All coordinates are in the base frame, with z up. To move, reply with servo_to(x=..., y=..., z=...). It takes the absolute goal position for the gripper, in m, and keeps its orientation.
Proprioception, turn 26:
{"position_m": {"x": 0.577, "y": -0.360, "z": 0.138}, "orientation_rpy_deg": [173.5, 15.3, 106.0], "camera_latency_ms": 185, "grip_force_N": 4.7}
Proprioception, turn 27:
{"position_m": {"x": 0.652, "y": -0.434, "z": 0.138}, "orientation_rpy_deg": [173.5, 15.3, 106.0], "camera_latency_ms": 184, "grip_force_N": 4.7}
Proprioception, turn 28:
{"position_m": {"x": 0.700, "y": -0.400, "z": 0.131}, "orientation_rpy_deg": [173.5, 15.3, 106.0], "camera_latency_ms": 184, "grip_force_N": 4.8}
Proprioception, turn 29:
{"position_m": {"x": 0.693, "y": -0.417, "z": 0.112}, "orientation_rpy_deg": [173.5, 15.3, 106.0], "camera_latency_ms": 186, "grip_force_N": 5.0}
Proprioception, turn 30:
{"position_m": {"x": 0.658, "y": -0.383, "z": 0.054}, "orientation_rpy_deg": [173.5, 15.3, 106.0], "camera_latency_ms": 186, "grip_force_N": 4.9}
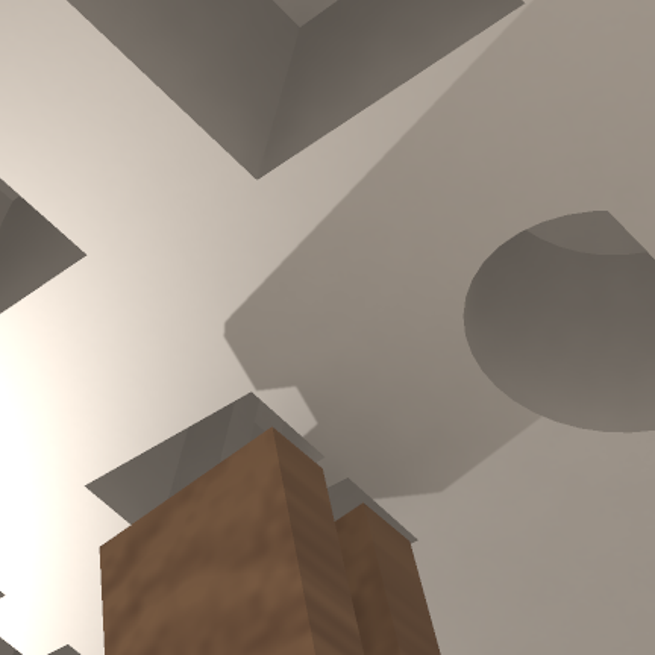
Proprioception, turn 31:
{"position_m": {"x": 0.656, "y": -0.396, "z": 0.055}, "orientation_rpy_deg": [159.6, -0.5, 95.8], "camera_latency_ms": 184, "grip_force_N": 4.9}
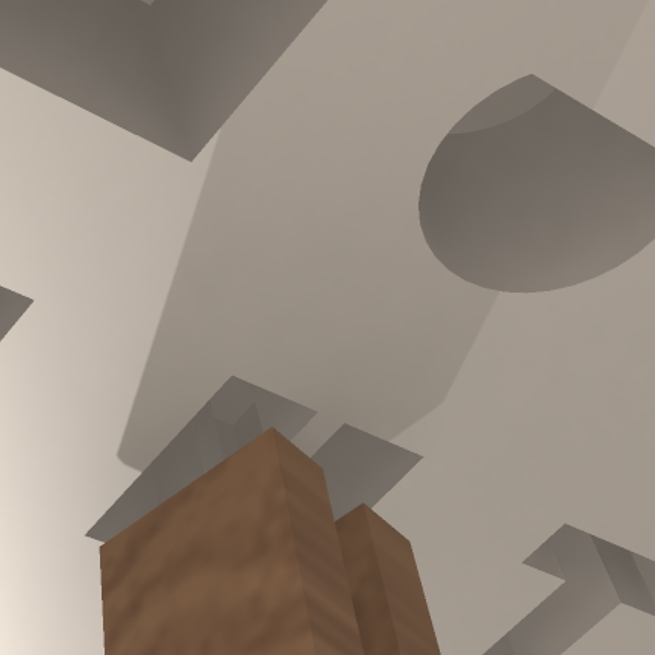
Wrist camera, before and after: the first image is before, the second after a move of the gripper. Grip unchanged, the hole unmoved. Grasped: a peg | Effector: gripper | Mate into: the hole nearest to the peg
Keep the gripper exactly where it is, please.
servo_to(x=0.656, y=-0.396, z=0.055)
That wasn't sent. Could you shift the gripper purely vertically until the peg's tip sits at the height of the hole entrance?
servo_to(x=0.656, y=-0.396, z=0.051)
